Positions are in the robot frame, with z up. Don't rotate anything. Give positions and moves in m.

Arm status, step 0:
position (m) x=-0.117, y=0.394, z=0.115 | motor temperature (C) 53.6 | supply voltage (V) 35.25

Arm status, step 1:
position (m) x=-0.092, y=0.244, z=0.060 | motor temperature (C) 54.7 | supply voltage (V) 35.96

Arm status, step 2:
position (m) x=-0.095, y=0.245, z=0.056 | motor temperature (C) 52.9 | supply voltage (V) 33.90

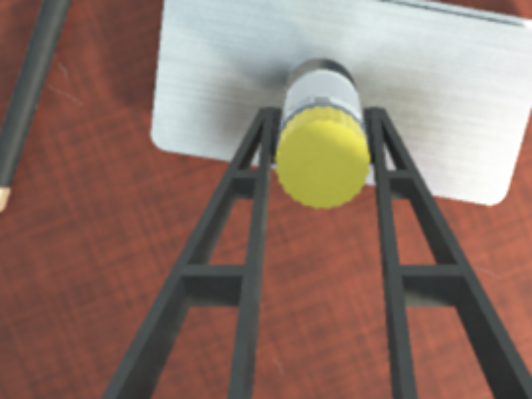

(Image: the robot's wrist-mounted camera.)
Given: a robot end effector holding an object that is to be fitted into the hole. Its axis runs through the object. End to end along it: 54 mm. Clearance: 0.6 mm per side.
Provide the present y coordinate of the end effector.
0.245 m
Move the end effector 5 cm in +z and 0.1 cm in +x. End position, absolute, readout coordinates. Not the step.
x=-0.094, y=0.245, z=0.106
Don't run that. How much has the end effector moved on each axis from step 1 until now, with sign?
x=-0.003, y=0.001, z=-0.004
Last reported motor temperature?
52.9 C
